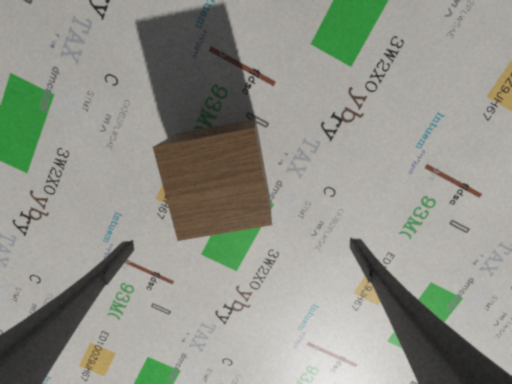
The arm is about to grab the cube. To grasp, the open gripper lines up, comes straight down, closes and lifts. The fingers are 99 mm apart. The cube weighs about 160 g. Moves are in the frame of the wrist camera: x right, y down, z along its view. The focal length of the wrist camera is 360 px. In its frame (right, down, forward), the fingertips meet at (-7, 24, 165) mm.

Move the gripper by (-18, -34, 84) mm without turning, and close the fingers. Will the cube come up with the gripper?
Yes

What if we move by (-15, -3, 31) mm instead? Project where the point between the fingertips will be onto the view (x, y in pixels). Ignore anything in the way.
(215, 230)

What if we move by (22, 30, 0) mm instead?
(289, 308)
